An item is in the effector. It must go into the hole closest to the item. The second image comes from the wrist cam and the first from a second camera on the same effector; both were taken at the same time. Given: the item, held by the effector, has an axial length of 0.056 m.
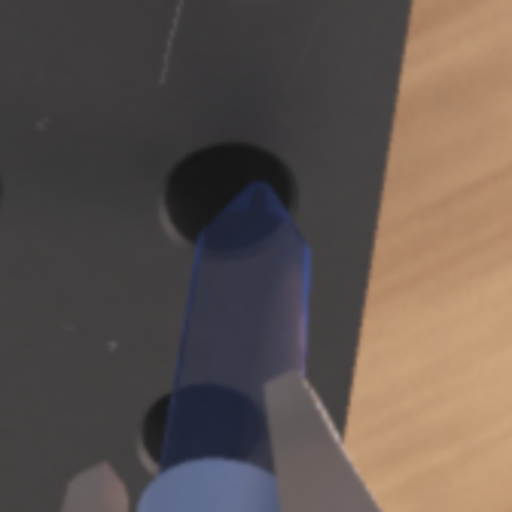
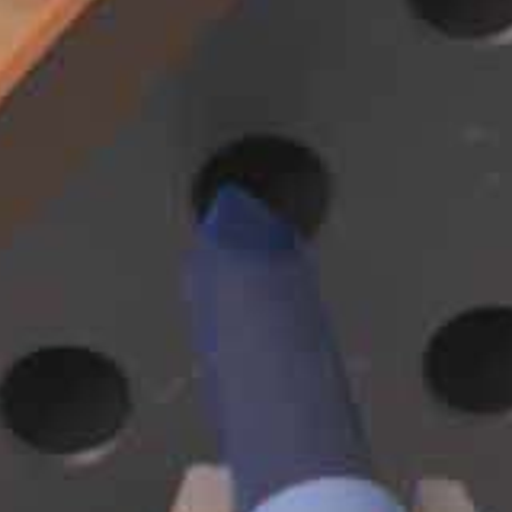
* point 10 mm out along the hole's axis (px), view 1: [237, 262]
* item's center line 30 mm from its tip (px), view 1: [236, 408]
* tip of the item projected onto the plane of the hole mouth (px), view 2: [229, 194]
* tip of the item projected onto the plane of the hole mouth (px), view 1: [259, 190]

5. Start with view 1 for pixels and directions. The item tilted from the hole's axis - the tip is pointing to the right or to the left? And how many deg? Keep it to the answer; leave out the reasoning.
right, 10°

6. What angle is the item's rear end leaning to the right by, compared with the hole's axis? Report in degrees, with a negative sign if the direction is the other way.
-10

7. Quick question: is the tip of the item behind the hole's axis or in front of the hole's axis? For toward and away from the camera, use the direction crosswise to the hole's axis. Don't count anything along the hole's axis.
in front

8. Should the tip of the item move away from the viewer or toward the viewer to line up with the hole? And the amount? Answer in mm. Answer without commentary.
away, 0.9 mm
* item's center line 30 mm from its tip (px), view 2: [287, 424]
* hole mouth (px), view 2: [263, 200]

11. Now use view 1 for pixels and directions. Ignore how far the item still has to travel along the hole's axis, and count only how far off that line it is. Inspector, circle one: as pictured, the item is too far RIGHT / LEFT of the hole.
Right

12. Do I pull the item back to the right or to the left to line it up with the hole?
left
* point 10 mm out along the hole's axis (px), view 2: [265, 260]
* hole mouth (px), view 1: [228, 202]
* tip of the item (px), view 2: [229, 197]
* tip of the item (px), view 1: [259, 192]

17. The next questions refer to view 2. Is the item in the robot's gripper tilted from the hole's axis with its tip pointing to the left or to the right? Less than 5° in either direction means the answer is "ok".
left

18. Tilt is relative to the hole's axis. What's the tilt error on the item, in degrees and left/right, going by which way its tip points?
9° left
